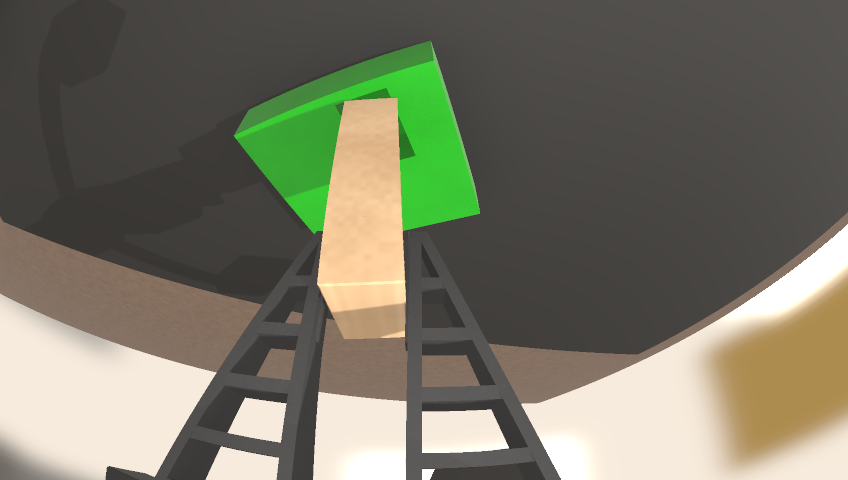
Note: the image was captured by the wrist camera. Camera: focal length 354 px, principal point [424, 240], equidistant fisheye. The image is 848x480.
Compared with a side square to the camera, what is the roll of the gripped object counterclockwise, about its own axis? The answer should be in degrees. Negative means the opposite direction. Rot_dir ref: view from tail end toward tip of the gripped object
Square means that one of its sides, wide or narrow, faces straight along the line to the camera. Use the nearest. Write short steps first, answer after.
Across its tip, its midline runs from [350, 135] to [397, 132]
Square to the camera, that would run from [350, 133] to [397, 135]
So it's rolled about 7° counterclockwise
Answer: 7

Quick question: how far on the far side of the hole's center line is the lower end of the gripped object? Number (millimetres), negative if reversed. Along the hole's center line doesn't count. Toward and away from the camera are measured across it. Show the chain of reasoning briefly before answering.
Tip at [374, 134], hole at [377, 131]
Gap along the axis ≈ 0.6 mm
Pushed straight in, it lands at [374, 133]
Its miss has a component of 2.3 px to the far side
Scale that way ≈ 1.95 px/mm
Offset = 2.3 / 1.95 = 1.2 mm
Answer: 1.2

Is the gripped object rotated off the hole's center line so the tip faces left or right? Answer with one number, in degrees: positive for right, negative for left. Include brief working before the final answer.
Tip at [374, 134]
50 mm back along its center line: [370, 228]
If it were straight, that would be at [364, 227]
The difference has a component of 5.6 px right
At about 3.17 px/mm, that's 5.6 / 3.17 = 1.8 mm
Its tail end leans asin(1.8 / 50) = 2° that way, so its tip points left
Answer: -2

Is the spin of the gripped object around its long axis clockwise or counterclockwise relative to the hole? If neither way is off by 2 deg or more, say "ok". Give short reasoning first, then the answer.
Across its tip, its midline runs from [350, 135] to [397, 132]
Matched to the hole, that would run from [352, 141] to [396, 127]
So it's rolled about 18° clockwise
Answer: Clockwise

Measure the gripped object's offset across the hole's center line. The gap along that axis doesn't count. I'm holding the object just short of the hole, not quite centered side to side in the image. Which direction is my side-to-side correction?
Rightward.

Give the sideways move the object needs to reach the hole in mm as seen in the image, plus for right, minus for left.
+1.2 mm

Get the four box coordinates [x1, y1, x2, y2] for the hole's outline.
[334, 87, 415, 168]

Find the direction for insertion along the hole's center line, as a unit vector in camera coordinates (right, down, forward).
[-0.04, -0.79, 0.61]

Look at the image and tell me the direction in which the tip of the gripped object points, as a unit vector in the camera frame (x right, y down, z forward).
[-0.07, -0.80, 0.60]
